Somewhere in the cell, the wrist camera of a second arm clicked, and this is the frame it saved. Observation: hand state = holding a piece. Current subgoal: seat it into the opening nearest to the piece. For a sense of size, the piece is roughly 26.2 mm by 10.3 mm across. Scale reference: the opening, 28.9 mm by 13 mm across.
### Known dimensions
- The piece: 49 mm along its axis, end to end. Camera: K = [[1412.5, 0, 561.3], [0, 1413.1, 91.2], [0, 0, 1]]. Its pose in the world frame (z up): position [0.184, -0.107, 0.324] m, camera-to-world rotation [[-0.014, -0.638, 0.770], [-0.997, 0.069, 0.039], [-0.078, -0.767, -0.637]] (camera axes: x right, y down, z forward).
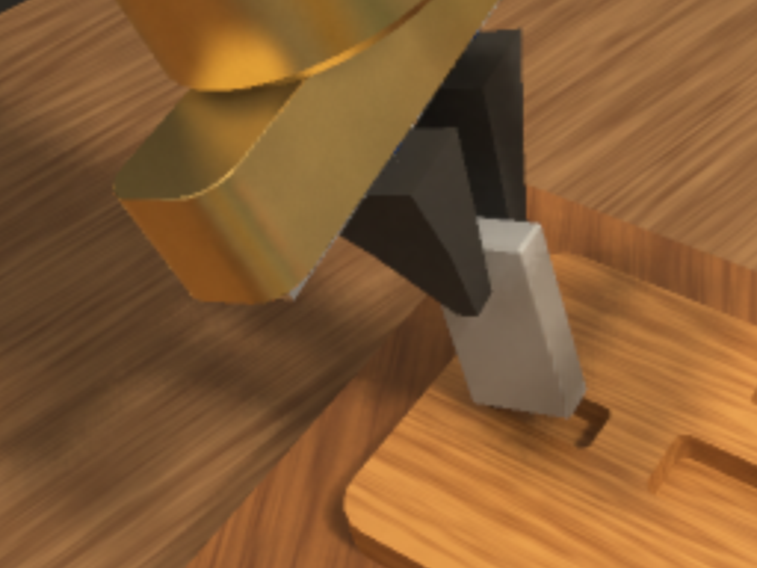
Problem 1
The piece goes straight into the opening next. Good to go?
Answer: Not yet. Swing the piece's tail end 7° right and 11° closer to the camera, pivoting on its tip. Twist it 8° clockwise, as seen from its tail end. Shift the piece 4.0 mm right and 1.5 mm farther from the camera. Then guide it straight in.

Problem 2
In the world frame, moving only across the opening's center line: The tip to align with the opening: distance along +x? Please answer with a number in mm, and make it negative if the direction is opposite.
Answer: 1.9

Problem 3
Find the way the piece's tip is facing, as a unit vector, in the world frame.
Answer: [-0.17, -0.14, -0.98]

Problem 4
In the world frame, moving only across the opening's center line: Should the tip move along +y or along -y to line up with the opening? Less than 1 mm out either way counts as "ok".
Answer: -y

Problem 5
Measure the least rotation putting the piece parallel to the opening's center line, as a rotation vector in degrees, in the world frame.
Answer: [8, -10, 0]
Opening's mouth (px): (548, 407)
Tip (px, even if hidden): (530, 397)
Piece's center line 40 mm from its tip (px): (488, 262)
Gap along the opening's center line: 6.4 mm
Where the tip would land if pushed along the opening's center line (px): (532, 414)
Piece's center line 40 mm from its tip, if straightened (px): (513, 281)
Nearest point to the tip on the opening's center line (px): (546, 390)
